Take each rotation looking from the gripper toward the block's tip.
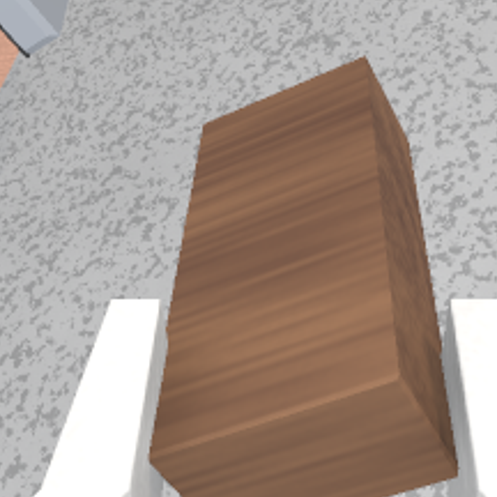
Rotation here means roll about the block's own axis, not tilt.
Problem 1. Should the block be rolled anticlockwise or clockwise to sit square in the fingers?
Clockwise

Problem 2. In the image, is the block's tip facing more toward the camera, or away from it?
Away

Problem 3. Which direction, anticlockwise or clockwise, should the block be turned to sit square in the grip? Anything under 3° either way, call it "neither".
Clockwise
